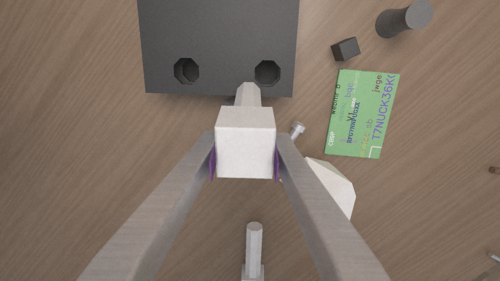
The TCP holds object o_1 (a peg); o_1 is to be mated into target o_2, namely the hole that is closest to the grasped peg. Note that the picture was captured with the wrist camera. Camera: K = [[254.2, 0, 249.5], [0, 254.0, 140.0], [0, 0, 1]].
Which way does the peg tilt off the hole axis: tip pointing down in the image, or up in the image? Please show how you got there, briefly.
Tip at x=248, y=93
50 mm back along its center line: x=247, y=115
If it were straight, that would be at x=245, y=102
The difference has a component of 13.5 px down in the image
At about 1.47 px/mm, that's 13.5 / 1.47 = 9.2 mm
Its tail end leans asin(9.2 / 50) = 11° that way, so its tip points up in the image
So: up

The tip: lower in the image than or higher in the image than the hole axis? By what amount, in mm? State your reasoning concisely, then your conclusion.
Tip at x=248, y=93, hole at x=267, y=73
Gap along the axis ≈ 9.4 mm
Pushed straight in, it lands at x=249, y=91
Its miss has a component of 18.2 px down in the image
Scale that way ≈ 1.16 px/mm
Offset = 18.2 / 1.16 = 15.7 mm
So: lower, 15.7 mm

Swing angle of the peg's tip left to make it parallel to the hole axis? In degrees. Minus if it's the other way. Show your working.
Tip at x=248, y=93
50 mm back along its center line: x=247, y=115
If it were straight, that would be at x=245, y=102
The difference has a component of 1.5 px right
At about 1.48 px/mm, that's 1.5 / 1.48 = 1.0 mm
Its tail end leans asin(1.0 / 50) = 1° that way, so its tip points left
So: -1
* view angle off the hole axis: 3°
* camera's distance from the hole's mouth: 22.9 cm
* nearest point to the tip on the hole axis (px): x=267, y=74
